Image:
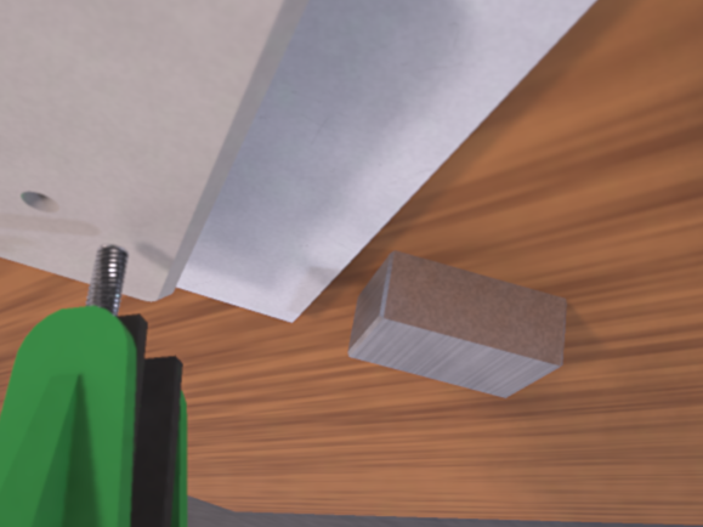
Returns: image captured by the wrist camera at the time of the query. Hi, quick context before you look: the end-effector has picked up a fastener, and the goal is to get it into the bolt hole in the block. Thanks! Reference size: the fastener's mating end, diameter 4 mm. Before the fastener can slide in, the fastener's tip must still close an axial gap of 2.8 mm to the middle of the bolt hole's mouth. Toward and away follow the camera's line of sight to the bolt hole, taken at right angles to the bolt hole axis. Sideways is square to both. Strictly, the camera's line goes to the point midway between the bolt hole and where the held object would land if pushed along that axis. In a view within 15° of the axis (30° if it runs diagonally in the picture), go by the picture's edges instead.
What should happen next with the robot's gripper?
Swing the fastener's rear end 5.8 deg left and 4.4 deg away from the camera, pivoting on its tip. Shift the fastener 9.9 mm left. Then guide it straight in.
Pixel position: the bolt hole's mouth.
[40, 202]
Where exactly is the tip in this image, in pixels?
[113, 251]
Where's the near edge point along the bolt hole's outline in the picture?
[42, 194]
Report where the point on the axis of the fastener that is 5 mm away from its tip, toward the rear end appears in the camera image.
[106, 287]
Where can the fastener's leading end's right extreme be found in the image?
[129, 255]
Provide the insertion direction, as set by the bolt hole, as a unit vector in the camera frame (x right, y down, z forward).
[0.19, -0.90, 0.40]
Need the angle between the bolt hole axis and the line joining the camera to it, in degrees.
65.0 deg
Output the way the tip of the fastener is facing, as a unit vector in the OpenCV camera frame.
[0.07, -0.90, 0.43]
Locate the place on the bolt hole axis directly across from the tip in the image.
[32, 222]
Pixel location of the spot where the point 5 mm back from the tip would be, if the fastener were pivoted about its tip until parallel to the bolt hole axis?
[101, 287]
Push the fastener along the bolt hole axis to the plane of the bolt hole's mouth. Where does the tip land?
[119, 231]
